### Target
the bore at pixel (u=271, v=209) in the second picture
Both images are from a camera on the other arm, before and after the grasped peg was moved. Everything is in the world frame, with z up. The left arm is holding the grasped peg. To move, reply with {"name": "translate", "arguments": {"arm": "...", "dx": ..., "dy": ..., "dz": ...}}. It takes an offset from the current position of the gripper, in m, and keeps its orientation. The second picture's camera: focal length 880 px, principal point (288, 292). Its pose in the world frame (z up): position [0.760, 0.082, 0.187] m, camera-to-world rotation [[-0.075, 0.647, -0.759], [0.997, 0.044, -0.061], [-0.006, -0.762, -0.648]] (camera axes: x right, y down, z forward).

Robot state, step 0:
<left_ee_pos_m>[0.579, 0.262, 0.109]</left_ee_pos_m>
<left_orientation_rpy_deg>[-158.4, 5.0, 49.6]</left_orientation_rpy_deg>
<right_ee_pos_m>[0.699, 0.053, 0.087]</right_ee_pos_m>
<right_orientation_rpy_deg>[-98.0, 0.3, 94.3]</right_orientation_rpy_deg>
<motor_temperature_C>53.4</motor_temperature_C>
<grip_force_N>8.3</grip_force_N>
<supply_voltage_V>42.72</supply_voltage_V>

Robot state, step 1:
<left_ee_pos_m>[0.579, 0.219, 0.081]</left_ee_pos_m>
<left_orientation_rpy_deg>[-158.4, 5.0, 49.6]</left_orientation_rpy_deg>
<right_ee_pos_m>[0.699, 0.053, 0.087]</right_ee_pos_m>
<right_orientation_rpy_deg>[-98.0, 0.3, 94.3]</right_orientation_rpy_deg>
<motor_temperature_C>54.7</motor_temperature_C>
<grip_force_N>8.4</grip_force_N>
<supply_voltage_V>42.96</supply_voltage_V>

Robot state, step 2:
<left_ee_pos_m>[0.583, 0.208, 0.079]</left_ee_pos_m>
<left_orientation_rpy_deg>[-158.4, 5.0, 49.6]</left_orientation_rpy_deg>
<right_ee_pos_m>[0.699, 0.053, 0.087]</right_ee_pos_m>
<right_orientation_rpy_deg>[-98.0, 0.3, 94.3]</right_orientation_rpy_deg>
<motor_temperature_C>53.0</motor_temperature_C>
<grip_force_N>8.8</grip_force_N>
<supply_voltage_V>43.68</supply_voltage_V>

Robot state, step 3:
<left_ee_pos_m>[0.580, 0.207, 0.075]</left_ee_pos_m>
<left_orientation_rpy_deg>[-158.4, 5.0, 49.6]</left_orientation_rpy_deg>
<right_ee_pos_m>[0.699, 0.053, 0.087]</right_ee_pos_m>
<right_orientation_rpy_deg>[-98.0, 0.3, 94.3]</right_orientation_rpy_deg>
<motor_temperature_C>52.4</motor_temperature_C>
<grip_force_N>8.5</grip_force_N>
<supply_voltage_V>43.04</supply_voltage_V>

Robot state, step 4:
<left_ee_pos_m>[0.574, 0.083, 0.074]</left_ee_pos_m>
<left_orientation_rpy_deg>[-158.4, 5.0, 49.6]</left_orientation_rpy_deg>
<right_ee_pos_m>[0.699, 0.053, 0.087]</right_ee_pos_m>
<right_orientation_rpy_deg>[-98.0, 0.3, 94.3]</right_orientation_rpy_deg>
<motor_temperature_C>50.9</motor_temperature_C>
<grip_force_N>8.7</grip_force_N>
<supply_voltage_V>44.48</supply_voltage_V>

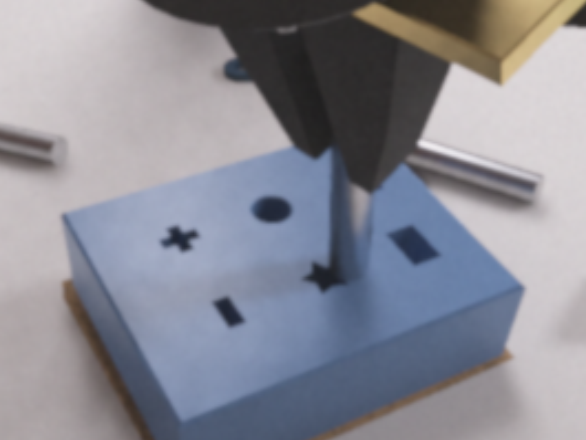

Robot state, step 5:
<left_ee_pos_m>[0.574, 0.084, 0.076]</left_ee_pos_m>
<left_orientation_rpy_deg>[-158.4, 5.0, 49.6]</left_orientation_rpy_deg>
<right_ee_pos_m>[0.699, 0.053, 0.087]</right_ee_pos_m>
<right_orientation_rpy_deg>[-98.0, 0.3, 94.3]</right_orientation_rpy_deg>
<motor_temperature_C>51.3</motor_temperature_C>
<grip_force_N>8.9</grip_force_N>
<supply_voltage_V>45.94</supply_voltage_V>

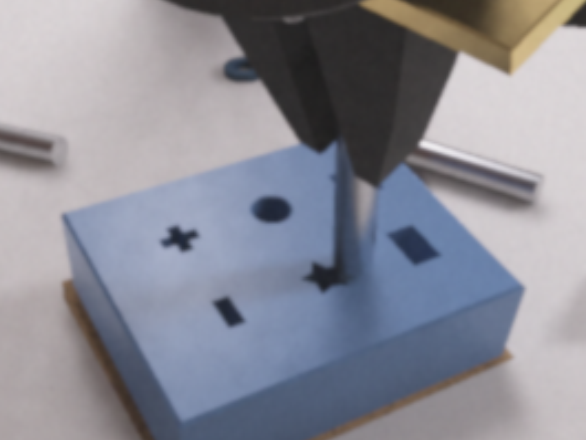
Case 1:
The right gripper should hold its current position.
{"name": "translate", "arguments": {"arm": "right", "dx": 0.000, "dy": 0.000, "dz": 0.000}}
